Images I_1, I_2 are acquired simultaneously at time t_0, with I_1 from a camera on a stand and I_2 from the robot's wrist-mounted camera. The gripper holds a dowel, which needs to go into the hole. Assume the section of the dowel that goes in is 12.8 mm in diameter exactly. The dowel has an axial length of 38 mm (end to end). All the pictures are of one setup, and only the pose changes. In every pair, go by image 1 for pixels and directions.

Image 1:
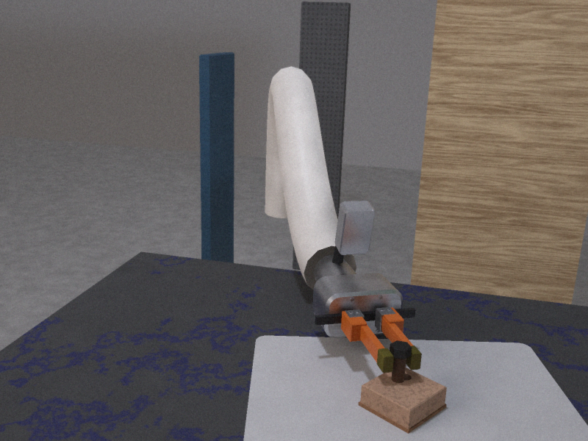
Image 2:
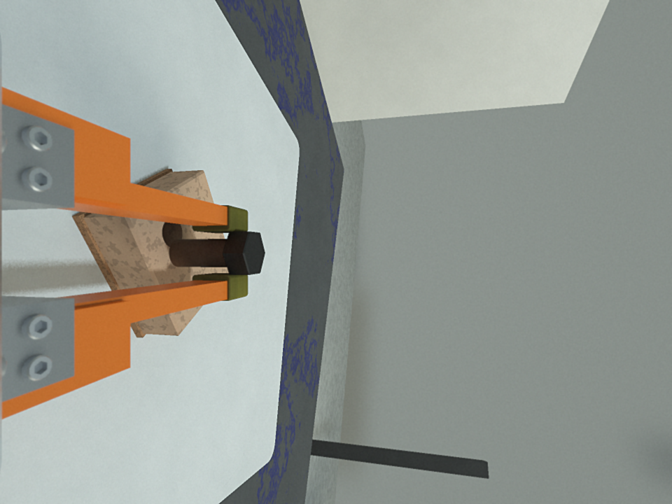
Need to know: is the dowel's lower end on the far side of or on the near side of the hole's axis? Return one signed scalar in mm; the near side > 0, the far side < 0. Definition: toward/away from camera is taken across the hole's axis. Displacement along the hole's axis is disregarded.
7
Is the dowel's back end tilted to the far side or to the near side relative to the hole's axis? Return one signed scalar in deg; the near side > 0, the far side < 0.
0
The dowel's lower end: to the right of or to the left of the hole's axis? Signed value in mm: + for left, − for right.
7
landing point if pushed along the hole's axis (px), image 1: [397, 379]
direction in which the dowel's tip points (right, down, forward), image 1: [-0.03, 0.95, 0.30]

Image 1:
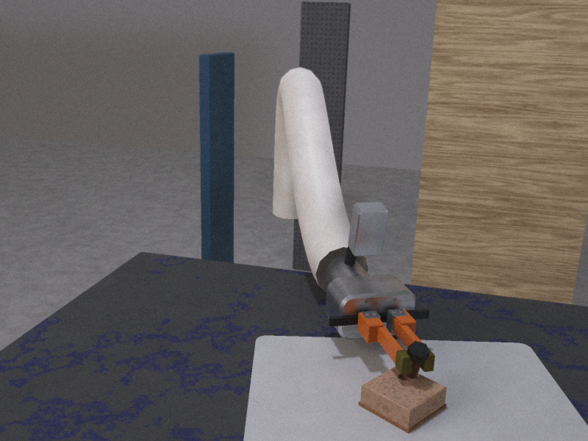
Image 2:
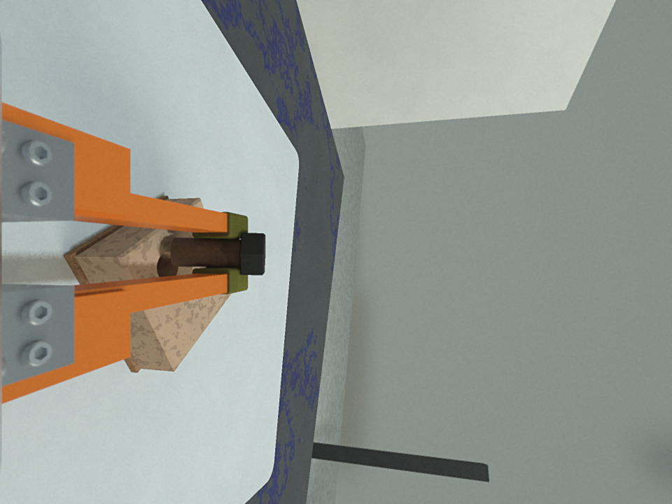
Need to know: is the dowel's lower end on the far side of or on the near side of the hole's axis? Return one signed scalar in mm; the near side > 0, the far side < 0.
-3
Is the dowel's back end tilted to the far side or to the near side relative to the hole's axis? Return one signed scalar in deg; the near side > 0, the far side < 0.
20
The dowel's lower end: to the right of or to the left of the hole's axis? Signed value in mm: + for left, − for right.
-6
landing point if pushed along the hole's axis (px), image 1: [410, 376]
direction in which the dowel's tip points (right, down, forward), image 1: [-0.09, 0.77, 0.63]

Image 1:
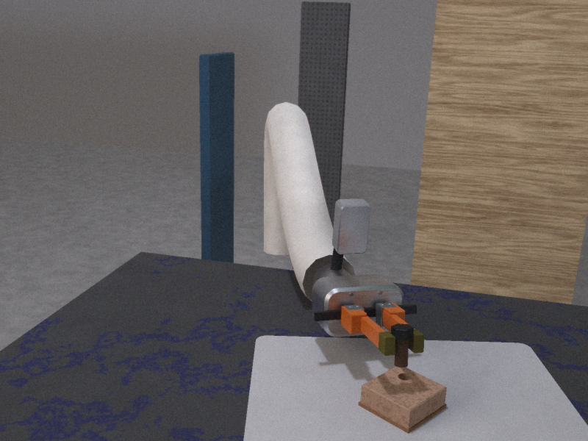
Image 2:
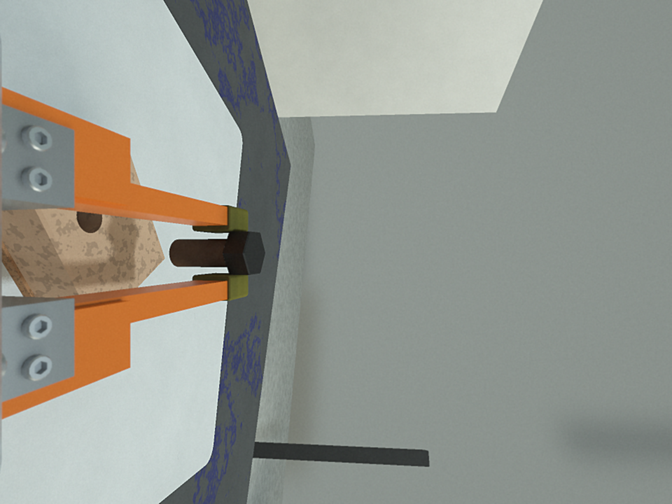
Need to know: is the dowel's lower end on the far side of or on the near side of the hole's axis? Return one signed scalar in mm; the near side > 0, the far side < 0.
24
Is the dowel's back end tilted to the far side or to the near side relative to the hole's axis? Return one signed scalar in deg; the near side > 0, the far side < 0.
-8
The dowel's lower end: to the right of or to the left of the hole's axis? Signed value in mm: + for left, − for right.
4
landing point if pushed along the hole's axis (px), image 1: [398, 389]
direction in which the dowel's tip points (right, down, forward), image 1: [0.00, 0.99, 0.16]

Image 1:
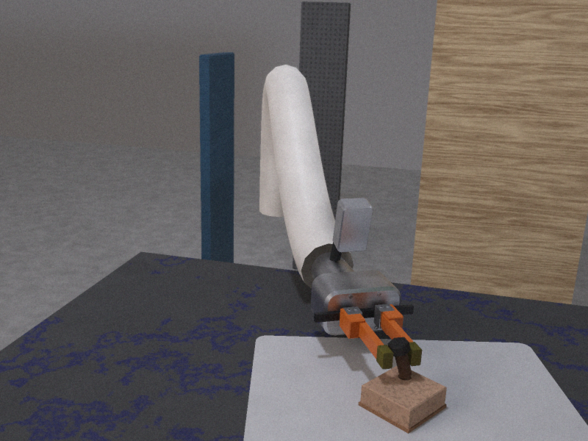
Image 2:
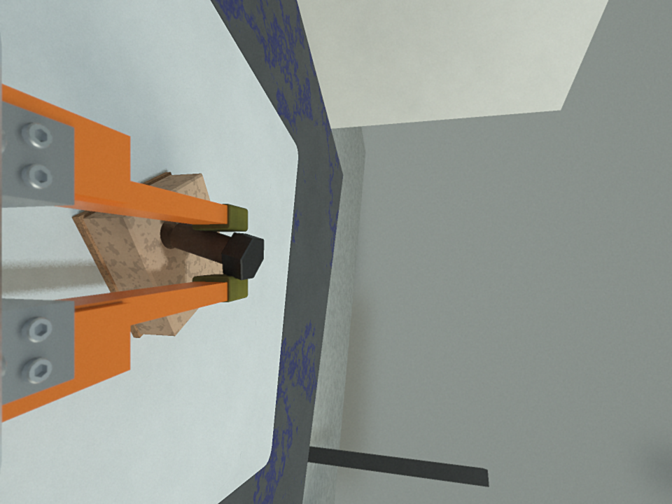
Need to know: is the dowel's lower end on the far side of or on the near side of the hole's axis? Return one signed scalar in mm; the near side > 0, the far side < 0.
2
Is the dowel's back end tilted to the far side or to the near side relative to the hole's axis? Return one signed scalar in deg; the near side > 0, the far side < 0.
7
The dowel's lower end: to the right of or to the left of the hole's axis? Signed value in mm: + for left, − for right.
-1
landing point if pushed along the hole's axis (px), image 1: [405, 377]
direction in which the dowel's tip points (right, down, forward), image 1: [0.25, 0.90, 0.35]

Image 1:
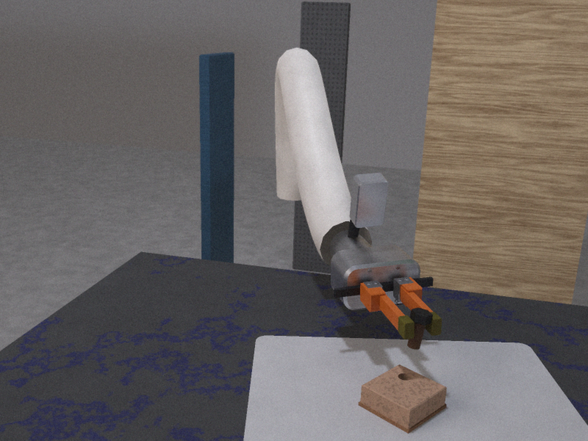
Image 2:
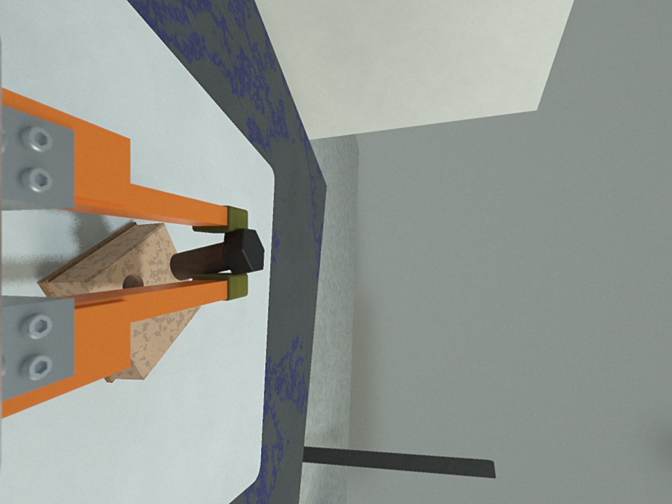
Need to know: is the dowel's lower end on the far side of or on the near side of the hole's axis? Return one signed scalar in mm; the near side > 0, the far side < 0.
-9
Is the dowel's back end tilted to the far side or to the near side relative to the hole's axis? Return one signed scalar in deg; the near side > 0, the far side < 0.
-4
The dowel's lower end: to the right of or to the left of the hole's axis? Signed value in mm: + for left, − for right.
-6
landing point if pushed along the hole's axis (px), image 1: [410, 373]
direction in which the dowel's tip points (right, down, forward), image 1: [-0.18, 0.95, 0.25]
